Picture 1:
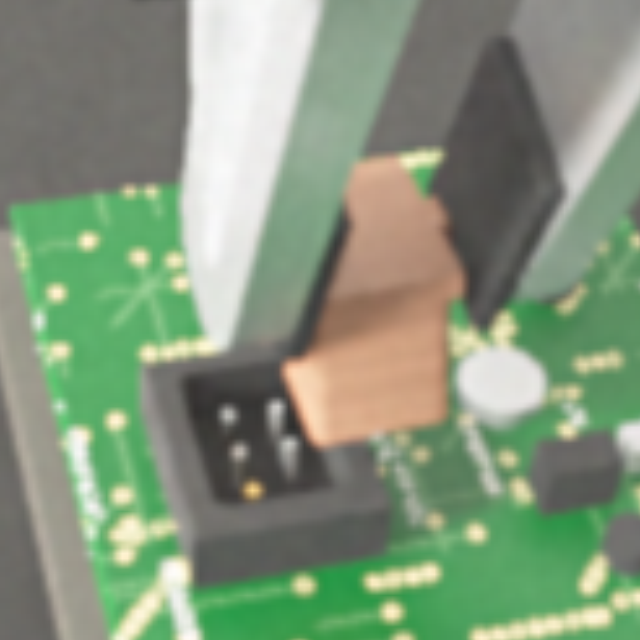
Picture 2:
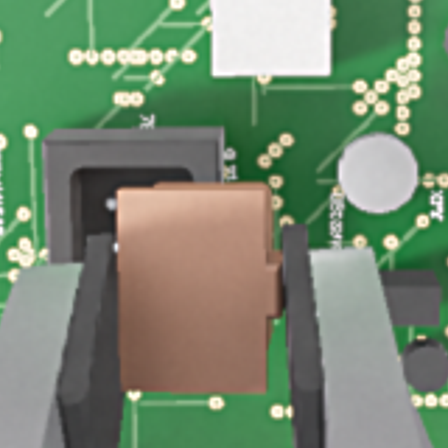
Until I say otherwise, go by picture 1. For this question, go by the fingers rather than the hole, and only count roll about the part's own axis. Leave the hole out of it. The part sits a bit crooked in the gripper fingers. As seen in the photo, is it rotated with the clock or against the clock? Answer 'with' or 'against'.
with
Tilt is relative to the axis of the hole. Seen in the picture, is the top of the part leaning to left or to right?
left
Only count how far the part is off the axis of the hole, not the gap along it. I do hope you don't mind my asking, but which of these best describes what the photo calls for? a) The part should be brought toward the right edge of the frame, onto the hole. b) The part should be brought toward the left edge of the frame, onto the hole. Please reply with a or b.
b
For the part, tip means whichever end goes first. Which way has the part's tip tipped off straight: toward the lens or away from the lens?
Toward the lens, by 6°.
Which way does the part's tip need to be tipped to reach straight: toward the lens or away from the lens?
Away from the lens, by 6°.
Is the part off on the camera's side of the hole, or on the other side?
the other side
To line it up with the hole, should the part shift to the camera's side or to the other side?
the camera's side
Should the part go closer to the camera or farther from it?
Closer
